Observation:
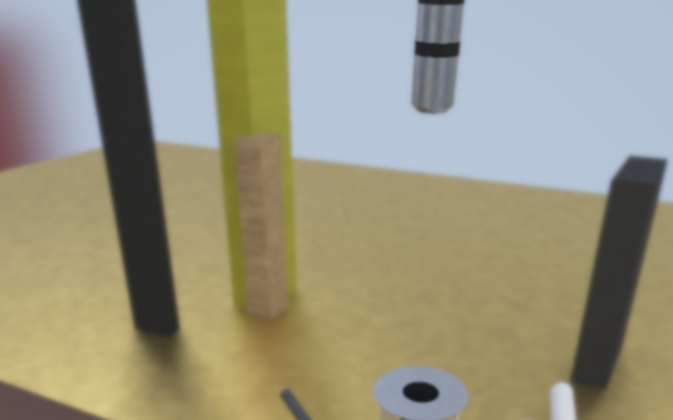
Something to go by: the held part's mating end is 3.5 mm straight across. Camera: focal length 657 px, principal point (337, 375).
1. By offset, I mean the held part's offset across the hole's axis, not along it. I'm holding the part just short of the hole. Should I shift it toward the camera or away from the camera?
I should shift it toward the camera.

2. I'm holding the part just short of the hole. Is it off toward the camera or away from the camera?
It's off away from the camera.
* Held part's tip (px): (431, 110)
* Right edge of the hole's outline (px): (439, 393)
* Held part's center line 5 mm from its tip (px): (437, 42)
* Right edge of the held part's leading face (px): (446, 111)
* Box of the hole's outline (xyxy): [402, 381, 439, 403]
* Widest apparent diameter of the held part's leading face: 30 px
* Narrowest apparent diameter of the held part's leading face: 7 px
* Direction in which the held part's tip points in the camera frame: [-0.01, 0.83, 0.56]
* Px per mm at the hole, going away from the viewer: 5.6
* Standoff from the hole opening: 27.2 mm
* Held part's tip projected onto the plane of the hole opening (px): (410, 383)
